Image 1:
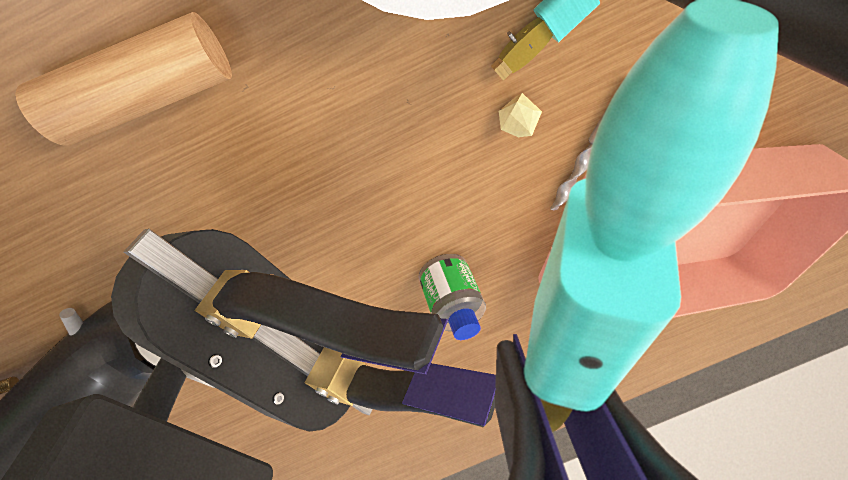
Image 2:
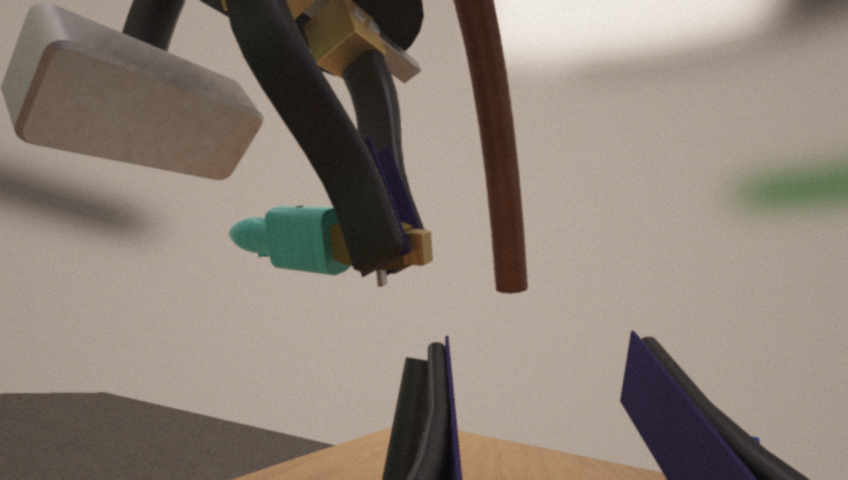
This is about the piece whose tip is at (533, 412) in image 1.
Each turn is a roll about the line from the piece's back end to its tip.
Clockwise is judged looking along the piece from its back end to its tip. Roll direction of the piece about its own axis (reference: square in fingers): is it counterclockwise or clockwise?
Clockwise
